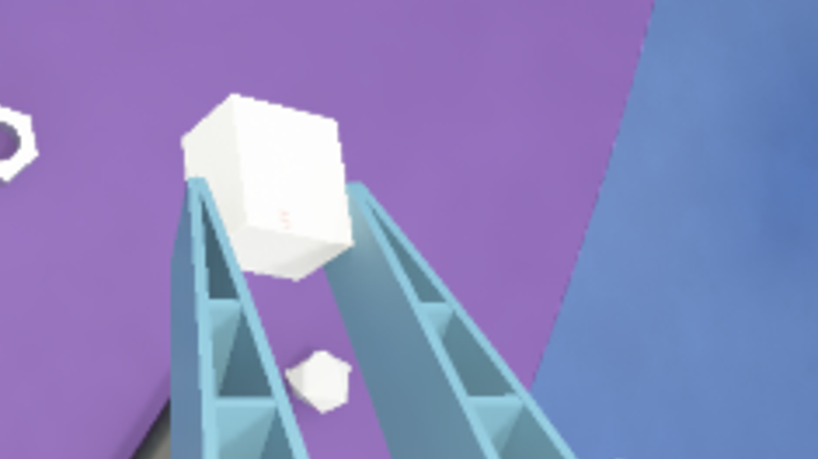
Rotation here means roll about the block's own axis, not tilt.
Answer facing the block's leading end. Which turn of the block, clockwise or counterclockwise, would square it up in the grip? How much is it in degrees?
Clockwise, 18°

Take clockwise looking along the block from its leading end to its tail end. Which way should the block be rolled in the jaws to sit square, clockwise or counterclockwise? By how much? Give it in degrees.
Clockwise, 18°

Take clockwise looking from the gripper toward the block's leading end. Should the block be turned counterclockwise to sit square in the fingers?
Yes

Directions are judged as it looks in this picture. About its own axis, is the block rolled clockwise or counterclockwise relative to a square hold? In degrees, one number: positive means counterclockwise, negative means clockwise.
-18
